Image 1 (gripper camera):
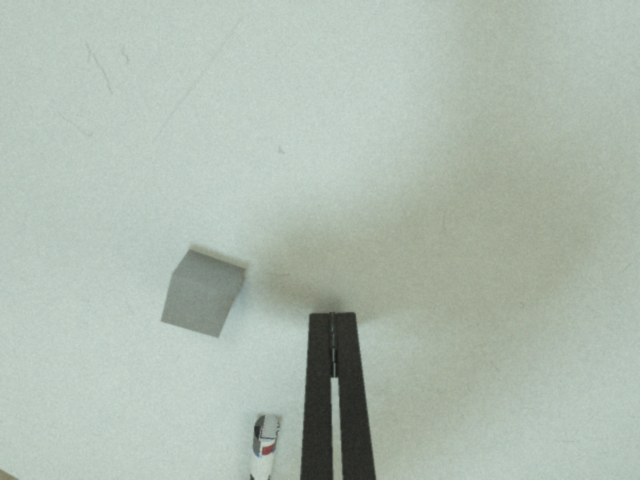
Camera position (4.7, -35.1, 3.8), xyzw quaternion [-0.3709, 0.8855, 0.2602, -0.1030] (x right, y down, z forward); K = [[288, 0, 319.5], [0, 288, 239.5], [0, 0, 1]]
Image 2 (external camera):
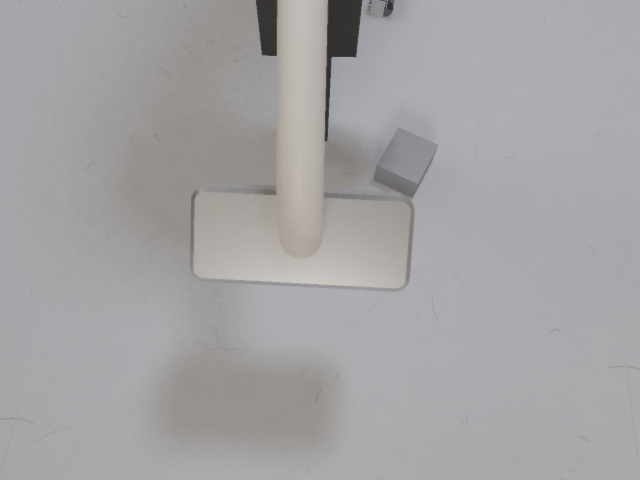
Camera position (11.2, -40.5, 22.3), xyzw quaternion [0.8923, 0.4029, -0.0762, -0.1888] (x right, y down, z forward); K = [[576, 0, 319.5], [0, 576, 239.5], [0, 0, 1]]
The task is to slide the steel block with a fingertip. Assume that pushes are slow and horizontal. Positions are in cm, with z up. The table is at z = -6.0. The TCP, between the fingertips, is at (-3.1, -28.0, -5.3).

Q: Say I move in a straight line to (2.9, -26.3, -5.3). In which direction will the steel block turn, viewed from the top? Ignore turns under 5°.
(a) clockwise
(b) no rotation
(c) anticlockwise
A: c

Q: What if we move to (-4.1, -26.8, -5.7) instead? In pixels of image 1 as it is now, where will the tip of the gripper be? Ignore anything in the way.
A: (327, 342)
